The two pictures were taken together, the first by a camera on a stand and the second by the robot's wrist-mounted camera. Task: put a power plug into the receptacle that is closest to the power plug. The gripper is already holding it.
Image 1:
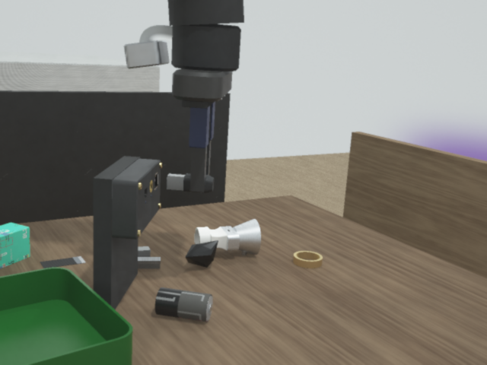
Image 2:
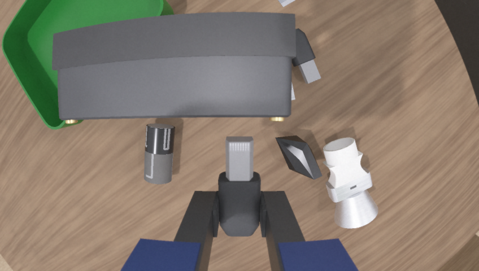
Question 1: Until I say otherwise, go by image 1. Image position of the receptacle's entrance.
(156, 180)
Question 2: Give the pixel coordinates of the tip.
(167, 181)
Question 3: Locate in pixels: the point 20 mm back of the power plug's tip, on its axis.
(187, 182)
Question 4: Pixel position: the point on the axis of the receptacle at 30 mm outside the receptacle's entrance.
(185, 182)
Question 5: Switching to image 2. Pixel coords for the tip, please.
(239, 139)
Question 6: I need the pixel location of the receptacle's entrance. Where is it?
(234, 113)
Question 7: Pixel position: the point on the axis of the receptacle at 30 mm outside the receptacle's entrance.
(234, 177)
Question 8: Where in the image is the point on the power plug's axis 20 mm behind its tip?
(239, 180)
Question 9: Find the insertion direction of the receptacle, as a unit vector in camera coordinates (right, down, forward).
[0.00, -0.98, -0.17]
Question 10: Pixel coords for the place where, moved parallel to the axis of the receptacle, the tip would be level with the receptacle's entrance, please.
(239, 113)
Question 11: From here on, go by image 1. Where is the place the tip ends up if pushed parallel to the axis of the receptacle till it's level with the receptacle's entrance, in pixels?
(156, 180)
